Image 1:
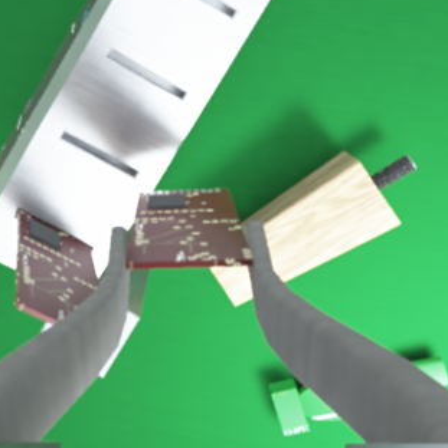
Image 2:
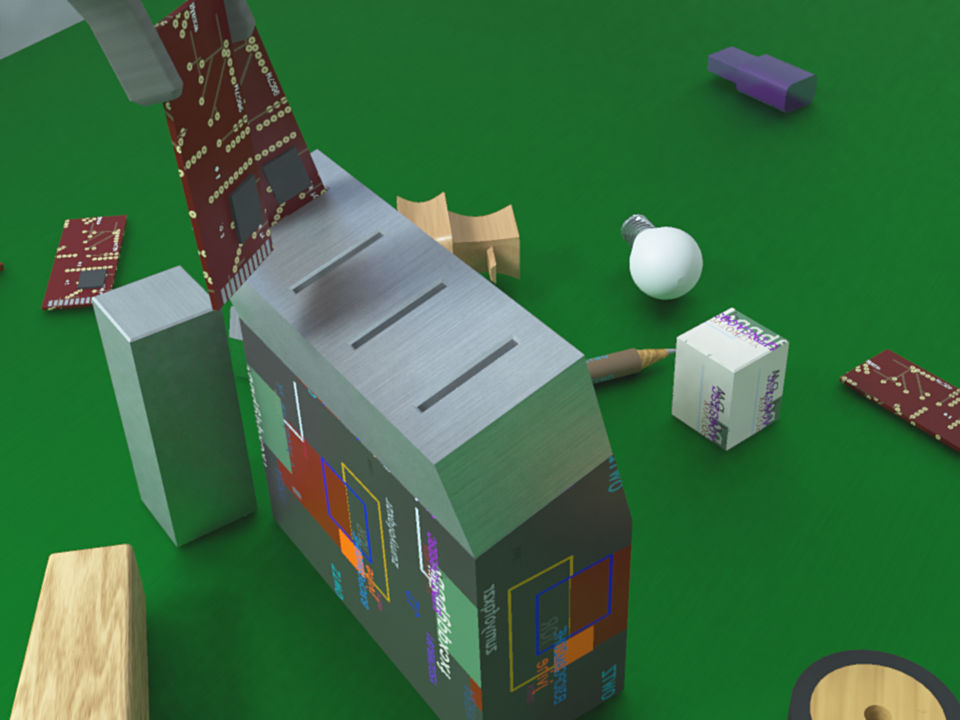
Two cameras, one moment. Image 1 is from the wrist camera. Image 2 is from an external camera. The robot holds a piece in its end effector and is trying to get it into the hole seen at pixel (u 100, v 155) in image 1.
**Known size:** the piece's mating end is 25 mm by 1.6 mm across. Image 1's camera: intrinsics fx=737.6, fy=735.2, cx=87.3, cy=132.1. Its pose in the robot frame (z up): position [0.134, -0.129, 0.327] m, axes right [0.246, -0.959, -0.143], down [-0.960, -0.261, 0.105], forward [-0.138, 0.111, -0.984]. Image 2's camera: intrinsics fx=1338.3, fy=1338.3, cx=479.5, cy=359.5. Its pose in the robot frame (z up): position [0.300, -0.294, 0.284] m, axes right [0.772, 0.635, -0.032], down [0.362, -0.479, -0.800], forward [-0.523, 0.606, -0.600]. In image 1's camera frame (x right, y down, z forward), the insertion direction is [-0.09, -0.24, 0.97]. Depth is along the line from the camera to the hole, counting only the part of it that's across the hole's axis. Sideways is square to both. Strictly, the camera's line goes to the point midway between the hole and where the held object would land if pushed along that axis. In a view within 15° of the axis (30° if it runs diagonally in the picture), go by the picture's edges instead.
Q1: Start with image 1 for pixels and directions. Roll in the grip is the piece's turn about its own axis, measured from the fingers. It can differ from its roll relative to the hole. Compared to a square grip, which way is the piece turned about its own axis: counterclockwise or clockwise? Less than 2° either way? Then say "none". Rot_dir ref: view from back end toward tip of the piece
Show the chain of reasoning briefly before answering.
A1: Across its tip, its midline runs from (139, 194) to (227, 191)
Square in the fingers, that would run from (139, 194) to (227, 191)
So it's rolled about 0°
Answer: none
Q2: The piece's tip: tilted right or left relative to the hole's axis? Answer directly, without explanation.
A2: Right
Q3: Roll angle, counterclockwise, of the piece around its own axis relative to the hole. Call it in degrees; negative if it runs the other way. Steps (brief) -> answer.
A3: Across its tip, its midline runs from (139, 194) to (227, 191)
Matched to the hole, that would run from (145, 170) to (221, 215)
So it's rolled about 34° counterclockwise
Answer: 34
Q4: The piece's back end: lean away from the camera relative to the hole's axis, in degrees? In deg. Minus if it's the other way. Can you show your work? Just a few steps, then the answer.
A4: Tip at (183, 192)
50 mm back along its center line: (186, 243)
If it were straight, that would be at (231, 265)
The difference has a component of 37.9 px towards the camera
At about 4.19 px/mm, that's 37.9 / 4.19 = 9.0 mm
Its back end leans asin(9.0 / 50) = 10° that way, so its tip points away from the camera
Answer: -10
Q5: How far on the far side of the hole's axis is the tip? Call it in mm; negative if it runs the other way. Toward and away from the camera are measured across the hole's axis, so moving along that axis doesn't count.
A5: 17.2
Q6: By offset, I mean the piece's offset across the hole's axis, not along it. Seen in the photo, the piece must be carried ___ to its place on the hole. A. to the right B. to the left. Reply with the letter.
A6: B
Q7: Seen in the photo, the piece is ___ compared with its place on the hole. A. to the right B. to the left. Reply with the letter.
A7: A
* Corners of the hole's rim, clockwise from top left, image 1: (64, 131), (139, 172), (135, 178), (60, 138)
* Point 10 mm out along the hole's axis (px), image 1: (103, 164)
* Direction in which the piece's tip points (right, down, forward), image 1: [0.11, -0.14, 0.98]
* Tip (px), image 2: (244, 279)
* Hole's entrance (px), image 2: (337, 260)
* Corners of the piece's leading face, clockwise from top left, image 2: (267, 249), (273, 250), (218, 311), (212, 310)
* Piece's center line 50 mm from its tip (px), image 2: (199, 75)
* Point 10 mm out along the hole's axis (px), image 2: (324, 229)
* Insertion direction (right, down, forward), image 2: [0.25, 0.68, 0.69]
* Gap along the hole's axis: 13.9 mm
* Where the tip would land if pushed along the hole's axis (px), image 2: (266, 322)
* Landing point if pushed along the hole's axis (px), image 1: (173, 178)
